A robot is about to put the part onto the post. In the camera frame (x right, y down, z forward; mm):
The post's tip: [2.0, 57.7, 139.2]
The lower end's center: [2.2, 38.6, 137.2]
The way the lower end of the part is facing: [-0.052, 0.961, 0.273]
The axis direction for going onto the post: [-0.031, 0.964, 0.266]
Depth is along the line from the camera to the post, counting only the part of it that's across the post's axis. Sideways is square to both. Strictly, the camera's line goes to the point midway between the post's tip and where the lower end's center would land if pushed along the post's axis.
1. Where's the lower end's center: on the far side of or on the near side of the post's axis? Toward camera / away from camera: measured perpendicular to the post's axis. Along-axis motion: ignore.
far side

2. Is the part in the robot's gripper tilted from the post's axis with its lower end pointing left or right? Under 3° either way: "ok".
ok

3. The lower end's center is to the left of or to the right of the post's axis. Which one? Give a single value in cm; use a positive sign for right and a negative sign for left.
-0.06
